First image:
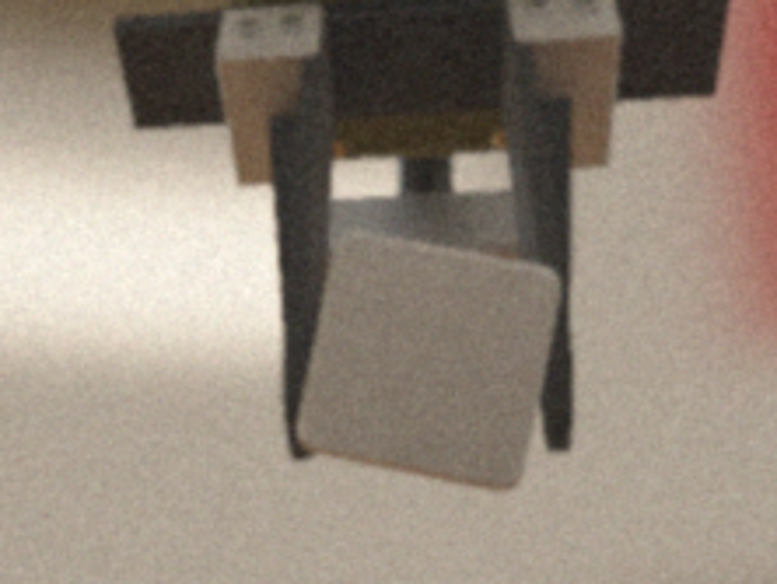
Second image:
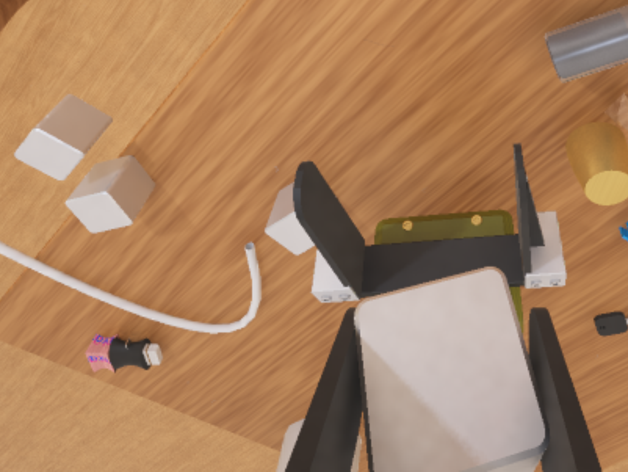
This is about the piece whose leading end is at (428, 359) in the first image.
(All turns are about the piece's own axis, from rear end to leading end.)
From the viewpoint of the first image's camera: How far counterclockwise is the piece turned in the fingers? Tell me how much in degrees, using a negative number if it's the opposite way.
-13
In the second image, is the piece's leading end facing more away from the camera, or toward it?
Away
